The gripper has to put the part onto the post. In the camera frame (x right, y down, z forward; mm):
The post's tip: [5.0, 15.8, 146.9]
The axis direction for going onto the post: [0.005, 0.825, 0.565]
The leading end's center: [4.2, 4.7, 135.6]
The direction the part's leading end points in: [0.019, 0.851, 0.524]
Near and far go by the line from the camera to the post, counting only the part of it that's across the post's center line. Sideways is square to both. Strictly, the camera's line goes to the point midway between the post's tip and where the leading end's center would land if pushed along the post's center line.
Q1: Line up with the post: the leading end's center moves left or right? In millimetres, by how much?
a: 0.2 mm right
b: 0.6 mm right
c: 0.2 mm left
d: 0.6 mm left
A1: b
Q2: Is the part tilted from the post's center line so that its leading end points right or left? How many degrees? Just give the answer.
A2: Right, 1°
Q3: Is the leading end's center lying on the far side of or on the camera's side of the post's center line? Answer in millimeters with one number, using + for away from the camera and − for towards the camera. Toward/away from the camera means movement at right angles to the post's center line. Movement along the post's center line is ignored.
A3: -3.1
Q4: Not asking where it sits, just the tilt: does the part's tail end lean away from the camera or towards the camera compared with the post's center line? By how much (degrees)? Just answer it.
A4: Away, 3°
